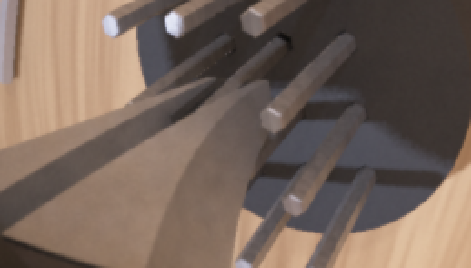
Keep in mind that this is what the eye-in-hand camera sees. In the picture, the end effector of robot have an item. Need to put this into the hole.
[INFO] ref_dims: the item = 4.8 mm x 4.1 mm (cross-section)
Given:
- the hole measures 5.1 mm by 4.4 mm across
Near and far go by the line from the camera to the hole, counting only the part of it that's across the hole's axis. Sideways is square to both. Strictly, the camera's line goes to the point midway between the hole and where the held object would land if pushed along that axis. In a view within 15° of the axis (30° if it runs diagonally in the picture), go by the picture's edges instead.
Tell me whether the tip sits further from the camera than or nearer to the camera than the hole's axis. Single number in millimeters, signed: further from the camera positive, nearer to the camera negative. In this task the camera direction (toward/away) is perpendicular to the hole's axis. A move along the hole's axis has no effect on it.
0
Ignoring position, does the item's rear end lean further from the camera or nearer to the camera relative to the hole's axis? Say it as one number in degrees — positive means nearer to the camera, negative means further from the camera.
3
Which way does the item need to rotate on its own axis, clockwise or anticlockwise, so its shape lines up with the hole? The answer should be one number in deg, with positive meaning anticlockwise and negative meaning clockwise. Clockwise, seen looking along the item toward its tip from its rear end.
1
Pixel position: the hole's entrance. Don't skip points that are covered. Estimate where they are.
(282, 43)
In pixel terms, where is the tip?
(278, 46)
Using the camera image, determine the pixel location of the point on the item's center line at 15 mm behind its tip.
(250, 73)
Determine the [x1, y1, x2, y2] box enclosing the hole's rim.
[273, 33, 291, 54]
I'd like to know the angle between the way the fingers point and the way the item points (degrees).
5
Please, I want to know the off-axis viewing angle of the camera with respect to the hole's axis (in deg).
34
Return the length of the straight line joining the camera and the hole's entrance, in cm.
13.7 cm
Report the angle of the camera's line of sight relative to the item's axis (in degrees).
31
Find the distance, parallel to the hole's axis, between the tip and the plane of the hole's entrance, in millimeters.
2 mm
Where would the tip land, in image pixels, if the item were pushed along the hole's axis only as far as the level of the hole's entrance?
(282, 43)
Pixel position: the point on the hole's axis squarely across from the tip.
(278, 47)
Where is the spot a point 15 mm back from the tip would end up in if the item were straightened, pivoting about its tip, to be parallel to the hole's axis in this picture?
(246, 73)
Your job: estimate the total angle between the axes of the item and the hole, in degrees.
4
